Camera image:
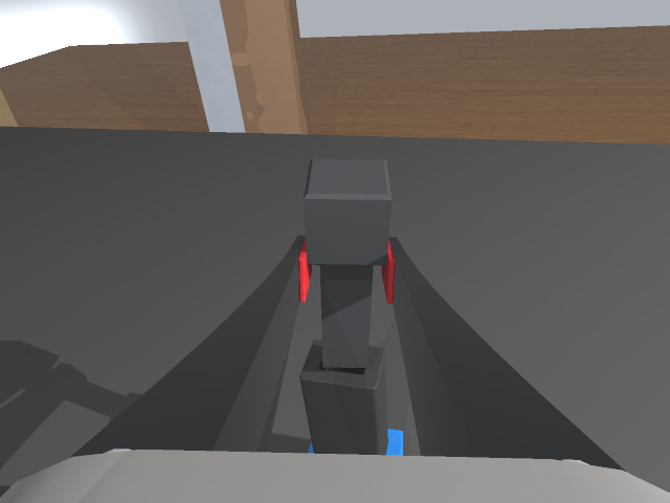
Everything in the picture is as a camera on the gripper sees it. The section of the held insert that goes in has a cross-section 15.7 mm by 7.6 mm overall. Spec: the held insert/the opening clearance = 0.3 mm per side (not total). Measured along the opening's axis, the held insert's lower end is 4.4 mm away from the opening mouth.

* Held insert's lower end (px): (345, 359)
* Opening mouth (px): (343, 362)
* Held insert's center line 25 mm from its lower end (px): (346, 307)
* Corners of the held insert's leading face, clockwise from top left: (323, 350), (367, 351), (367, 368), (322, 367)
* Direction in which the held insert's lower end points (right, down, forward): [0.00, 0.80, 0.60]
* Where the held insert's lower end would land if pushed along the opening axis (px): (346, 367)
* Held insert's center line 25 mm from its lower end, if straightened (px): (339, 305)
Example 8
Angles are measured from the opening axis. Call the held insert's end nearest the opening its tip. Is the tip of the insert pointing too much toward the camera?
No
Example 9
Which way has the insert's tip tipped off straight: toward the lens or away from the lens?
Away from the lens, by 2°.
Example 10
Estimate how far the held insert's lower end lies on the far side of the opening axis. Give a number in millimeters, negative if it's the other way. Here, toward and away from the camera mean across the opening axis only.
-2.8
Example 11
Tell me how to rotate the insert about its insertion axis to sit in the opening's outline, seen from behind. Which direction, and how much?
Clockwise, 12 degrees
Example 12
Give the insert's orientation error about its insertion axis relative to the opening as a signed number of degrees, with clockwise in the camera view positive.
-12°
